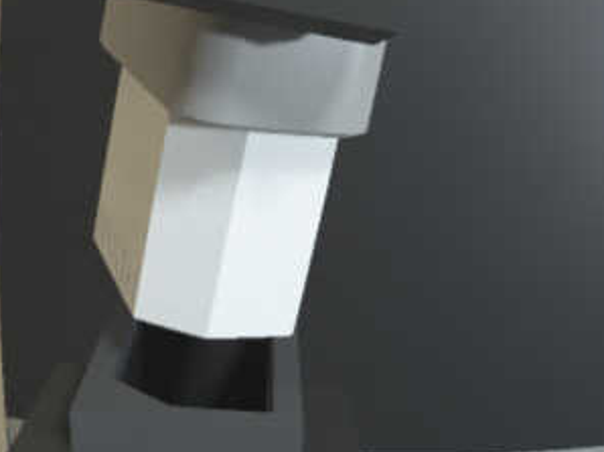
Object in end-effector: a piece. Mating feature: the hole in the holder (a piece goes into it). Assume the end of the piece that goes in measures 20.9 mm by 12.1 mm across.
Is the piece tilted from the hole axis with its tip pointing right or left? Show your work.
Tip at (178, 278)
20 mm back along its center line: (220, 58)
If it were straight, that would be at (185, 54)
The difference has a component of 35.8 px right
At about 12.27 px/mm, that's 35.8 / 12.27 = 2.9 mm
Its rear end leans asin(2.9 / 20) = 8° that way, so its tip points left
So: Left
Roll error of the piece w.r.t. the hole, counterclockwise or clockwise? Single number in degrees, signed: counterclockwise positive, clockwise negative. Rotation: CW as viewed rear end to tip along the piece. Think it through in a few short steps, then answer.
Across its tip, its midline runs from (111, 276) to (241, 279)
Matched to the hole, that would run from (110, 263) to (246, 292)
So it's rolled about 24° counterclockwise
So: 24
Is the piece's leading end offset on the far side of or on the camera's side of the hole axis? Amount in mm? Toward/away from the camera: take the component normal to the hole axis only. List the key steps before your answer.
Tip at (178, 278), hole at (199, 340)
Gap along the axis ≈ 5.1 mm
Pushed straight in, it lands at (177, 328)
Its miss has a component of 10.7 px away from the camera
Scale that way ≈ 5.37 px/mm
Offset = 10.7 / 5.37 = 2.0 mm
So: 2.0 mm to the far side
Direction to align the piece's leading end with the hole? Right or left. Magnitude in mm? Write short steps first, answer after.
Tip at (178, 278), hole at (199, 340)
Gap along the axis ≈ 5.1 mm
Pushed straight in, it lands at (177, 328)
Its miss has a component of 22.3 px left
Scale that way ≈ 11.42 px/mm
Offset = 22.3 / 11.42 = 2.0 mm
So: 2.0 mm right
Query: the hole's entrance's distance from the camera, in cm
7.1 cm
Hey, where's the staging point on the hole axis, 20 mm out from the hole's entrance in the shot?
(206, 121)
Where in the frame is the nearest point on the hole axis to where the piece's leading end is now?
(201, 289)
